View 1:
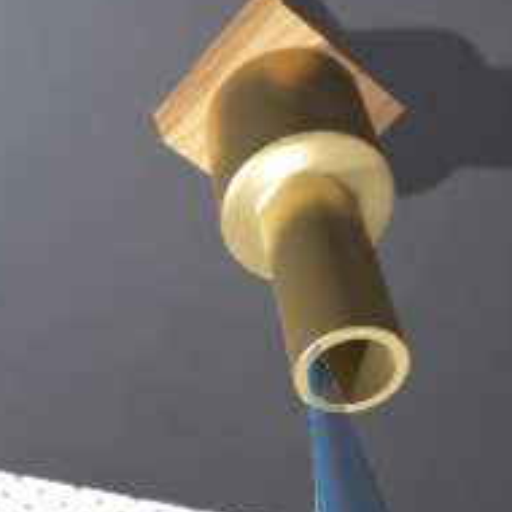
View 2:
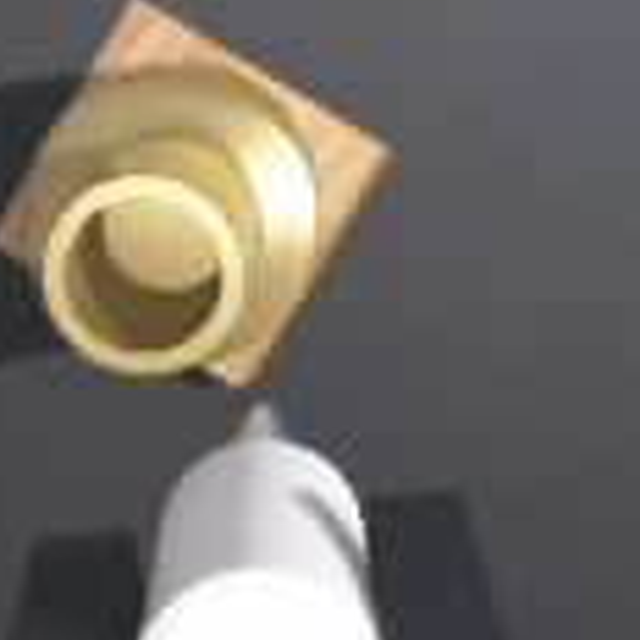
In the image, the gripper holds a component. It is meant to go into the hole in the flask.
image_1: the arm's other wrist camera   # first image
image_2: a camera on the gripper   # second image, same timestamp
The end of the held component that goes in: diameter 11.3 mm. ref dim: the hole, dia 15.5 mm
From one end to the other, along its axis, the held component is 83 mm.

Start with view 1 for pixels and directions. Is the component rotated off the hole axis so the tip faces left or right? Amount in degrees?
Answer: right, 0.6 degrees
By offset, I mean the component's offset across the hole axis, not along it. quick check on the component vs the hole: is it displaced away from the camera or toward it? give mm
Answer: toward the camera, 16.2 mm
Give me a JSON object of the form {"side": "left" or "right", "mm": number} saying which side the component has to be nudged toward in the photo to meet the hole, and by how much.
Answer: {"side": "right", "mm": 5.1}
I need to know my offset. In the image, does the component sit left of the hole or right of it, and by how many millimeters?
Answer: Left of it, 5.1 mm
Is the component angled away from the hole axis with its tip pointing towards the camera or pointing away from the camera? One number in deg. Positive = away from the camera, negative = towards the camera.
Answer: 0.3
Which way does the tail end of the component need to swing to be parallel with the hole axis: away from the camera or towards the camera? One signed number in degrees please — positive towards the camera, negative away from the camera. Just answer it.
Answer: -0.3
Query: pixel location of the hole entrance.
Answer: (352, 372)
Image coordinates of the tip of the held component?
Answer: (312, 346)
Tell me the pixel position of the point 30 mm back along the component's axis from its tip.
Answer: (345, 486)
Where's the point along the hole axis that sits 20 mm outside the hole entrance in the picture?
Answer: (375, 455)
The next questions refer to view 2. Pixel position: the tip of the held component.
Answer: (263, 416)
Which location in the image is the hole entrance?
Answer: (143, 275)
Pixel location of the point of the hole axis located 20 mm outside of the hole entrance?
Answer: (128, 305)
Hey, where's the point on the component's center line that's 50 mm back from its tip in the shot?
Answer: (261, 552)
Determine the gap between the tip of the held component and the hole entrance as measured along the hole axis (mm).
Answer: 8.5 mm
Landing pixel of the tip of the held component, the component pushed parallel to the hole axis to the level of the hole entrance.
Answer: (264, 399)
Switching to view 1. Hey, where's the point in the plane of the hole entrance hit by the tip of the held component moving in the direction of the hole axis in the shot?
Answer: (304, 312)
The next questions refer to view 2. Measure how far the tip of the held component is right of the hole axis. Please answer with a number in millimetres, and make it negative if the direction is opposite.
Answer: 11.6
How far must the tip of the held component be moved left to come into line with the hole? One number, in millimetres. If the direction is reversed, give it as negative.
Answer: 11.6
